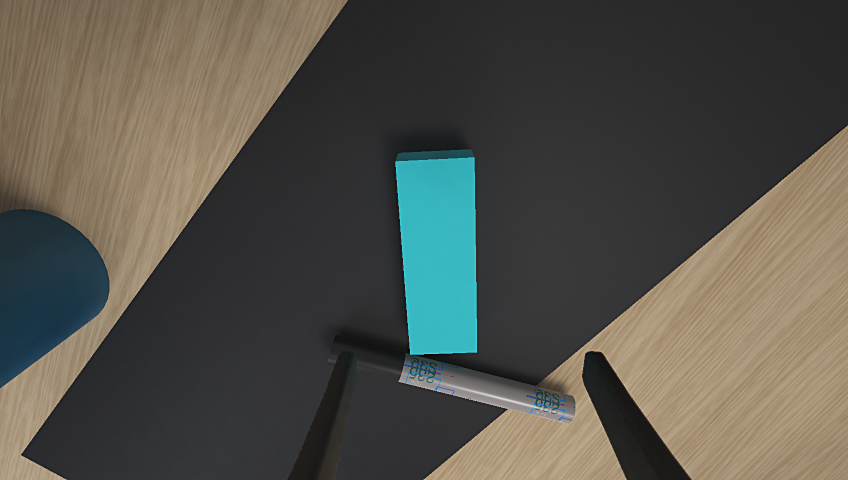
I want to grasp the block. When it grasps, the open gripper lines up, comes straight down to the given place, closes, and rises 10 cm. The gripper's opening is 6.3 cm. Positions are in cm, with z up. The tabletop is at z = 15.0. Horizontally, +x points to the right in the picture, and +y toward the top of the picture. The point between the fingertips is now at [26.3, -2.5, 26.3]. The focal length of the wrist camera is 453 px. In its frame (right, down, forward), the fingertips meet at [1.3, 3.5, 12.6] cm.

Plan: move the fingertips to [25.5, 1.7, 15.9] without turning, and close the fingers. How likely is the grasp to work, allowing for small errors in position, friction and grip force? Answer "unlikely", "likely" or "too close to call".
too close to call
